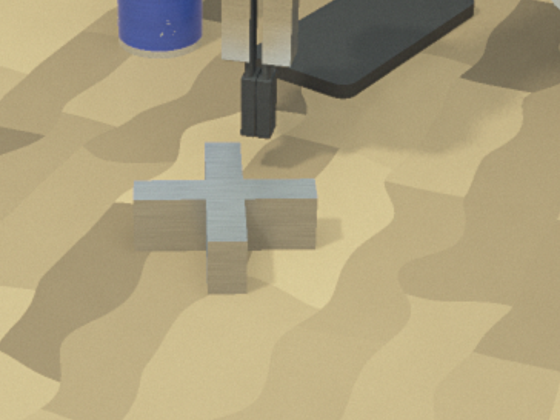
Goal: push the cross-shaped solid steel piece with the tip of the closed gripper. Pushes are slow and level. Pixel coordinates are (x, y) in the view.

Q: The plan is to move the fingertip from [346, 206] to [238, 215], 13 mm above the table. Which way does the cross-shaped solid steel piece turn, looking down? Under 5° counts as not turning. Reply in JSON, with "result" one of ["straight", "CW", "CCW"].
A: {"result": "straight"}
